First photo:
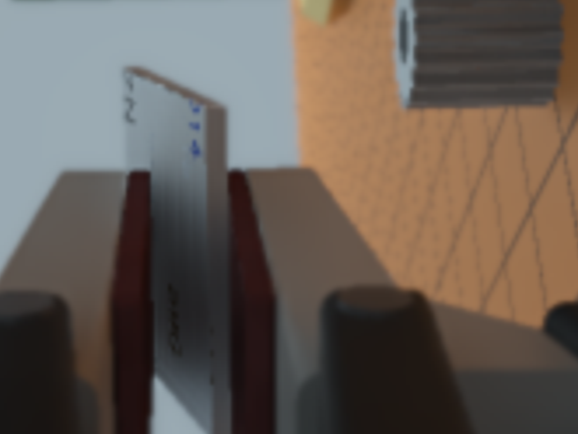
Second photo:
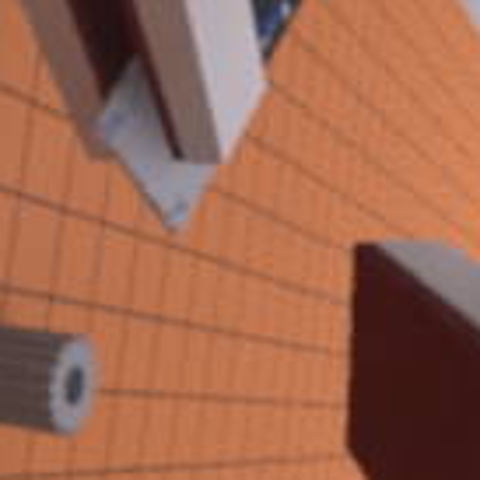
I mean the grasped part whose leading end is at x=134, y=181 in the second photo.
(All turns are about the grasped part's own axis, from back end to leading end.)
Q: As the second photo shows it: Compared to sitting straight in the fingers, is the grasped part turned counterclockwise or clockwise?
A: Counterclockwise
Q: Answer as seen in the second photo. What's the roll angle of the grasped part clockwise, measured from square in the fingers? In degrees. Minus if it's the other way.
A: -20
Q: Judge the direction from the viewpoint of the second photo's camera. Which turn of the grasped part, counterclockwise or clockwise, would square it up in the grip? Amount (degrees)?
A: Clockwise, 20°
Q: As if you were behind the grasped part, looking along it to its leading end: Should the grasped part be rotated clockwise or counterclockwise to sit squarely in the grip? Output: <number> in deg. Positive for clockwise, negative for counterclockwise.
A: -20
